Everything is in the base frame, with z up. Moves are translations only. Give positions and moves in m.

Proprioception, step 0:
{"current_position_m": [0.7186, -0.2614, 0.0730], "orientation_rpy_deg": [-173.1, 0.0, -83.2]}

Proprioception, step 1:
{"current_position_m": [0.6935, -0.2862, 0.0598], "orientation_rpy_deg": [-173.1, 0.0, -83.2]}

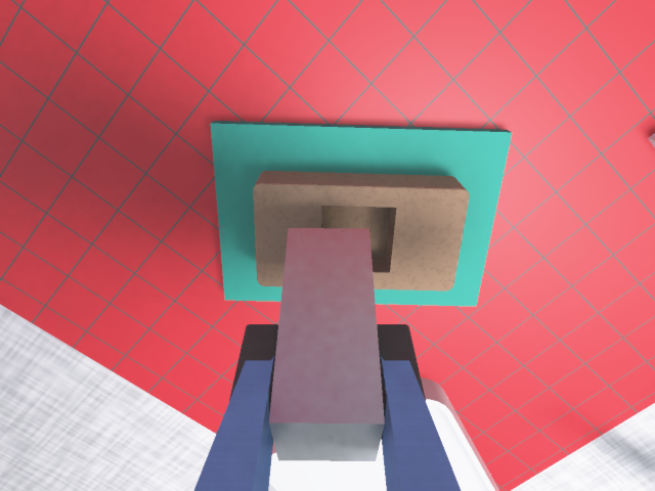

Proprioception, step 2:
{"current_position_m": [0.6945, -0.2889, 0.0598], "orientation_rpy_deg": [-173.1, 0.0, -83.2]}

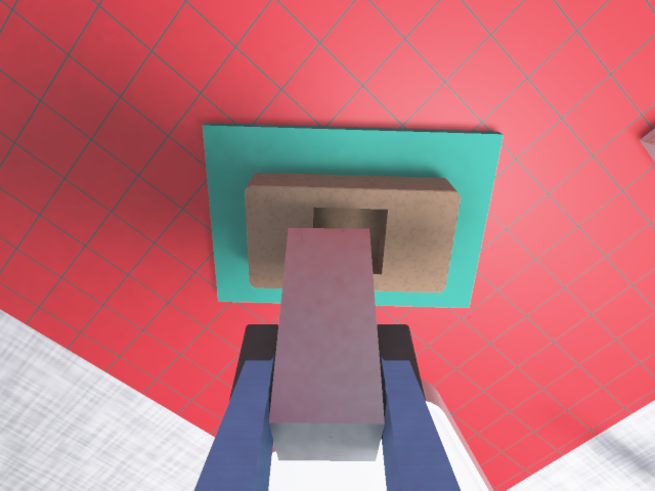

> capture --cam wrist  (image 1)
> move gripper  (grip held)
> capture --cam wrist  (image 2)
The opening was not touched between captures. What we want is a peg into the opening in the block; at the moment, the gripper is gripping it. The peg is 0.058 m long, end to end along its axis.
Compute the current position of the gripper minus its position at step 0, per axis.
[-0.0241, -0.0275, -0.0132]

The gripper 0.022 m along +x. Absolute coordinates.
[0.7165, -0.2889, 0.0598]

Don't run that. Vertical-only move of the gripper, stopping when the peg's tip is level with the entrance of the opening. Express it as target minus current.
[0.0000, 0.0000, -0.0107]
